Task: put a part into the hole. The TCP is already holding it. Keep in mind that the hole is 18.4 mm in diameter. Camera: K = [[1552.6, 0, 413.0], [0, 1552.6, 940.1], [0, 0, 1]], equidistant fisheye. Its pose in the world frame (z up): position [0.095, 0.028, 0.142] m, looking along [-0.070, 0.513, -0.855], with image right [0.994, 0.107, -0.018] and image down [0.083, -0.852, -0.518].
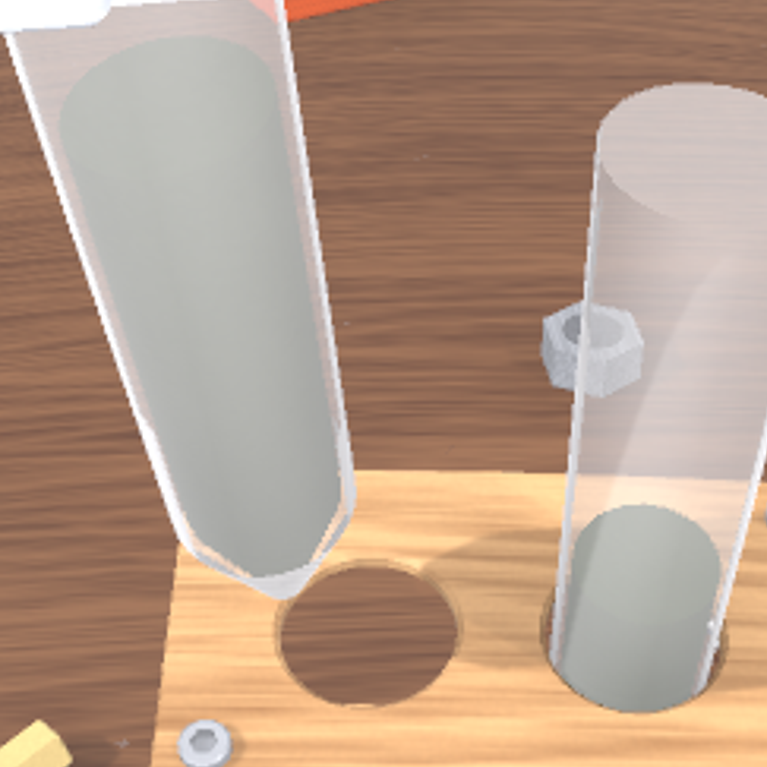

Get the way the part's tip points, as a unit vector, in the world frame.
[0.01, 0.25, -0.97]
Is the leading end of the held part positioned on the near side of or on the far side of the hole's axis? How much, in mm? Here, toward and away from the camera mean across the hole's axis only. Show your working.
Tip at (283, 581), hole at (367, 626)
Gap along the axis ≈ 7.4 mm
Pushed straight in, it lands at (290, 622)
Its miss has a component of 14.3 px to the far side
Scale that way ≈ 8.01 px/mm
Offset = 14.3 / 8.01 = 1.8 mm
So: 1.8 mm to the far side
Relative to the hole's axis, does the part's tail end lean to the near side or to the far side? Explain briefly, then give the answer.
Tip at (283, 581)
50 mm back along its center line: (199, 240)
If it were straight, that would be at (222, 198)
The difference has a component of 36.2 px to the near side
At about 8.68 px/mm, that's 36.2 / 8.68 = 4.2 mm
Its tail end leans asin(4.2 / 50) = 5° that way, so its tip points to the far side
So: Near side
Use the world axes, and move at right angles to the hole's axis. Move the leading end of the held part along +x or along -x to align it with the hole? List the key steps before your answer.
Move right ≈ 7.8 mm, along [0.97, 0.23, 0.03]
Move to the far side ≈ -1.8 mm, along [-0.23, 0.96, 0.16]
x: 7.8 × 0.97 + -1.8 × -0.23 = 8.0 mm
So: +x
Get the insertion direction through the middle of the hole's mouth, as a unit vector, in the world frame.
[-0.01, 0.16, -0.99]
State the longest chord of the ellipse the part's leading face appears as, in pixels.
43
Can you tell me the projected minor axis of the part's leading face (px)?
36
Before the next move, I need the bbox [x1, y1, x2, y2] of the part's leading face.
[262, 563, 304, 599]
